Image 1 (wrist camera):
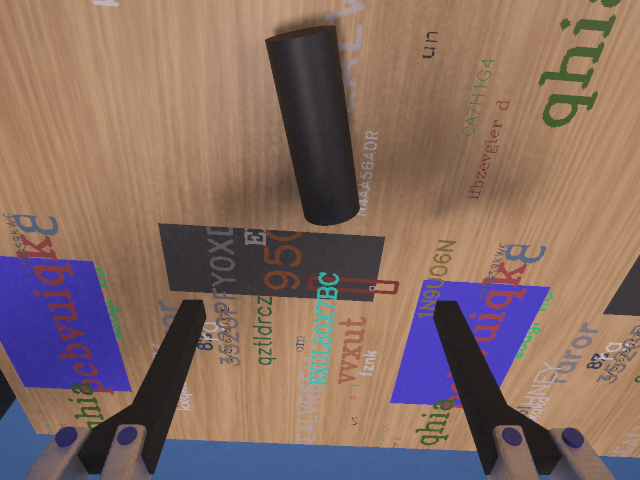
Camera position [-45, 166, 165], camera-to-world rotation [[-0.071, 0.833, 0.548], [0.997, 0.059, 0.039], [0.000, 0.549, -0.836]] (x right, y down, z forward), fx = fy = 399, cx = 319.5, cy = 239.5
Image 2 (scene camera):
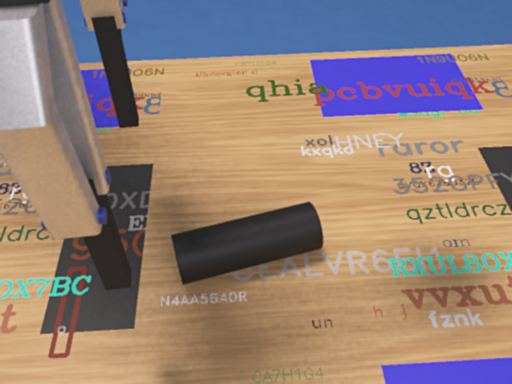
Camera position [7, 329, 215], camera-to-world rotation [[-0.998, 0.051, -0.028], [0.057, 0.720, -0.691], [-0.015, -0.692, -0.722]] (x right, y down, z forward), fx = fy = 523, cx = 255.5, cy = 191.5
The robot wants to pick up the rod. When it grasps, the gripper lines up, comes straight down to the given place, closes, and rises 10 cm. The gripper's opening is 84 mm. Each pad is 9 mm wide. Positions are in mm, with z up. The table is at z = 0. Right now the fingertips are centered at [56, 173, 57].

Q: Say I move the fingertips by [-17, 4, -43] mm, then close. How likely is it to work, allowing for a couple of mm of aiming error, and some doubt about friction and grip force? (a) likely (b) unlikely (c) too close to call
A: a

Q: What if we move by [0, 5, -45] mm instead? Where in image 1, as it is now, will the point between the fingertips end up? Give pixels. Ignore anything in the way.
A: [331, 242]

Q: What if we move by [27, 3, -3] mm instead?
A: [322, 354]

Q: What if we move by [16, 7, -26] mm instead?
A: [332, 295]
